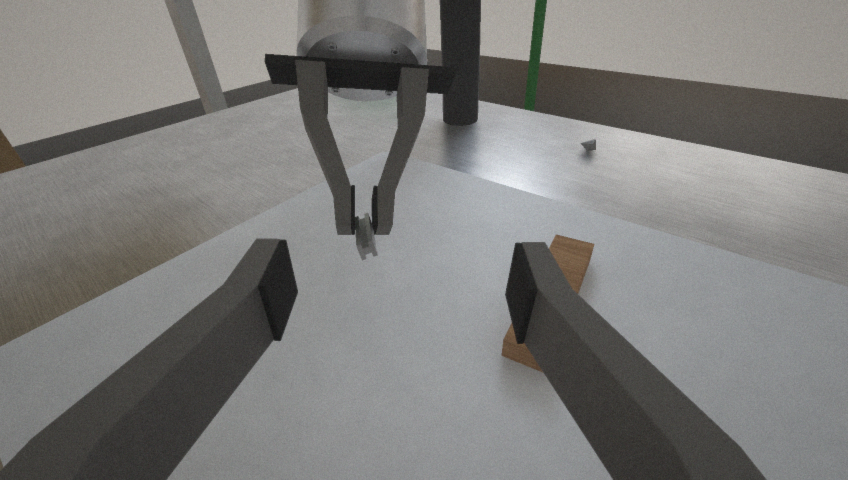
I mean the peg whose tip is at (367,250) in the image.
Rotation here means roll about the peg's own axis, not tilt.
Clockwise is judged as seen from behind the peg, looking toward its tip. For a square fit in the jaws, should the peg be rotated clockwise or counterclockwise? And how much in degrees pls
20 degrees counterclockwise
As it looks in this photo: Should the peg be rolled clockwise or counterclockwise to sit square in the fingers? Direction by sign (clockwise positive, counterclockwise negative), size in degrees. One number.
20
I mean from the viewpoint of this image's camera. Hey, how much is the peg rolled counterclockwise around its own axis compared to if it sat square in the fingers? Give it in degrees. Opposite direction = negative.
20
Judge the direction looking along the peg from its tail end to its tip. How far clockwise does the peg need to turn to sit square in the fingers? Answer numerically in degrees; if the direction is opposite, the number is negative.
-20
